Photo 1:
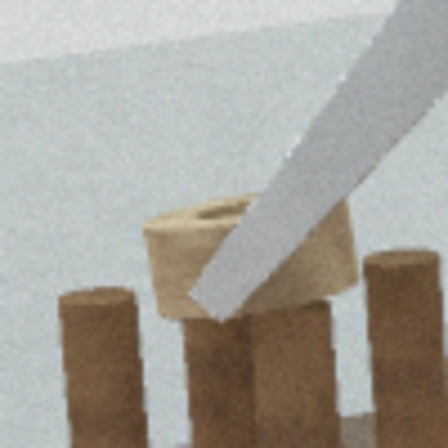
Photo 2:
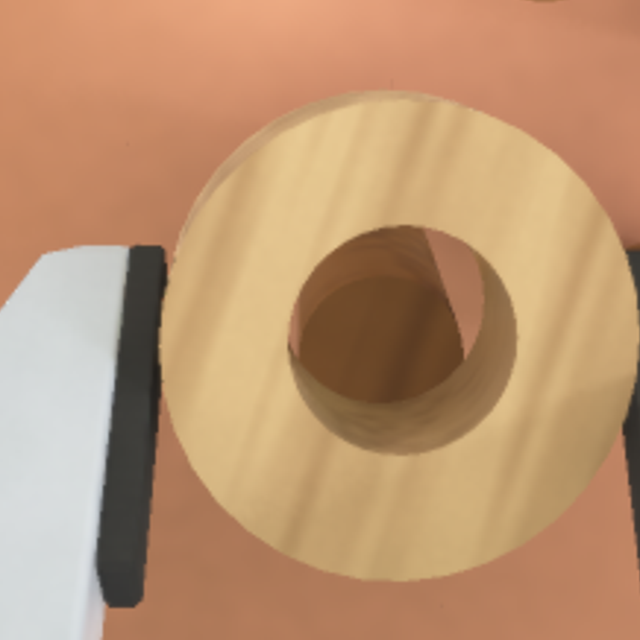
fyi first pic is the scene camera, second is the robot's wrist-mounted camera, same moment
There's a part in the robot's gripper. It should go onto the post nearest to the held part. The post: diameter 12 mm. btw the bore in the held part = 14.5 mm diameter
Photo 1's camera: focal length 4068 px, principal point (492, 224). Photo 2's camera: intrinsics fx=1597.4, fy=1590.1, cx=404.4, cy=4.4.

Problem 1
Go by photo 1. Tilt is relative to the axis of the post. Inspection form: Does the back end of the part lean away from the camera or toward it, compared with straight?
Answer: The back end leans 3° away from the camera.

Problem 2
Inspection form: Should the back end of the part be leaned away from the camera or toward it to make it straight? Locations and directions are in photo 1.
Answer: The back end should be leaned 3° toward the camera.

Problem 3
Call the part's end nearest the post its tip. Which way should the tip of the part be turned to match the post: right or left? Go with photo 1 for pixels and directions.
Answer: Left

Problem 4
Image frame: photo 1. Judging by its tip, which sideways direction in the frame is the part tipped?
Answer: Right

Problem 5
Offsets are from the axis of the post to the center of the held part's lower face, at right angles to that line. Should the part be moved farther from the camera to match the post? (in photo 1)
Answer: No

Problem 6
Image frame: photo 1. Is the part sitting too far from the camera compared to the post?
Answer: Yes

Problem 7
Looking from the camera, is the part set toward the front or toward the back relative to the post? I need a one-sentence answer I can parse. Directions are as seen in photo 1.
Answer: It is set toward the back.

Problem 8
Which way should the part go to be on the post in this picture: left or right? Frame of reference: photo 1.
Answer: right

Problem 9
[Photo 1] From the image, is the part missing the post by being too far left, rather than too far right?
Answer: Yes
